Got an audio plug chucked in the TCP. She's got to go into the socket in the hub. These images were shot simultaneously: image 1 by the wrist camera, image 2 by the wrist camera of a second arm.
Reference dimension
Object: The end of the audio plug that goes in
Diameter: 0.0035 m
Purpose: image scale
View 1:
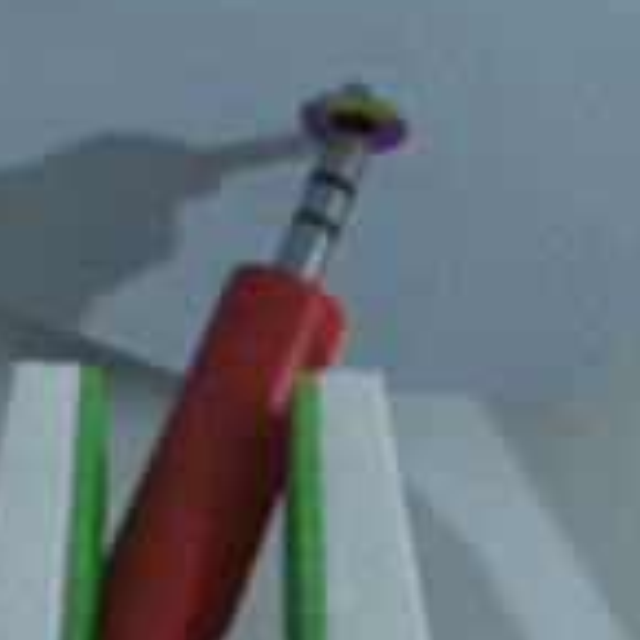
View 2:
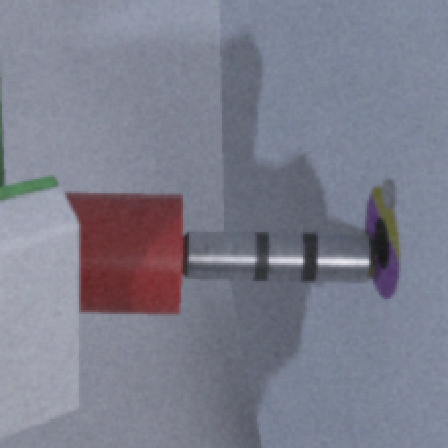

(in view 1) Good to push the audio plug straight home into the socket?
No. Swing the audio plug's tail end 11.4 degrees to the right, pivoting on its leading end. Move the audio plug 1.5 mm nearer to the camera. Then guide it straight in.
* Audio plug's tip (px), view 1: [350, 139]
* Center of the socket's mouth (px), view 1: [353, 123]
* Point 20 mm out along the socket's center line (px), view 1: [314, 377]
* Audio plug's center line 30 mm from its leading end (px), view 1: [197, 517]
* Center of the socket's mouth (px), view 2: [382, 243]
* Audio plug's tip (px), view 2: [372, 259]
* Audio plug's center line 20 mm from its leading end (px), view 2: [99, 253]
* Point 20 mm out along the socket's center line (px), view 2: [110, 274]
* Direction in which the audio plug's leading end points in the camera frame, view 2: [1.00, 0.03, -0.04]
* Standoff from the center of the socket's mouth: 0.5 mm
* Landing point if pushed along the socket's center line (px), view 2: [379, 258]
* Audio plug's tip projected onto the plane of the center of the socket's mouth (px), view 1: [351, 134]
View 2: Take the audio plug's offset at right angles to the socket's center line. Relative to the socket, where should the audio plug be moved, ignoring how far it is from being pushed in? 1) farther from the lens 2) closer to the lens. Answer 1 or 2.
2
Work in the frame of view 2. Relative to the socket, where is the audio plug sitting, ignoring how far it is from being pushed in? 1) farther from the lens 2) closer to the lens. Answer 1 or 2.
1
